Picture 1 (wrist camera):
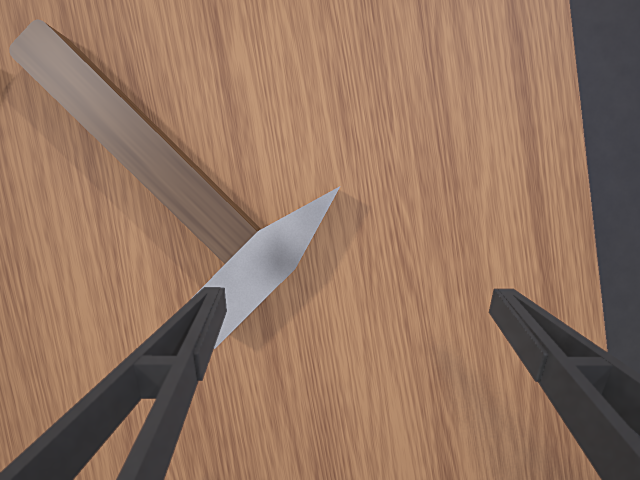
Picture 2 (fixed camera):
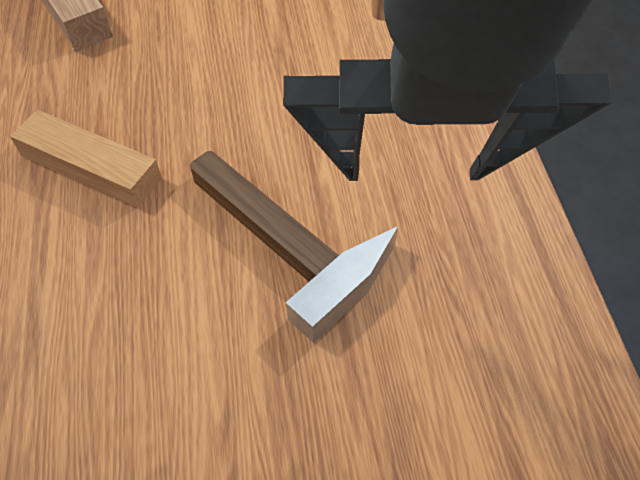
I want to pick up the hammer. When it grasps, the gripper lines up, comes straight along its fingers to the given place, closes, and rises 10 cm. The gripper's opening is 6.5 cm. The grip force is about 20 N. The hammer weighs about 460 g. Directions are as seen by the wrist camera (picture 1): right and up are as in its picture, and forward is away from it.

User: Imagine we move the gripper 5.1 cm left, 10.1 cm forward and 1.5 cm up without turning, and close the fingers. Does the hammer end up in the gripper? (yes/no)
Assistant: no

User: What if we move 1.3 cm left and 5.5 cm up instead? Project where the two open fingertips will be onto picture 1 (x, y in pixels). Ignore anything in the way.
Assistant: (172, 74) and (437, 77)

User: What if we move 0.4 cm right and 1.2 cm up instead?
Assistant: (244, 249) and (508, 250)

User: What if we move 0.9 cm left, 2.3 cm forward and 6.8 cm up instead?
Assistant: (212, 62) and (427, 64)
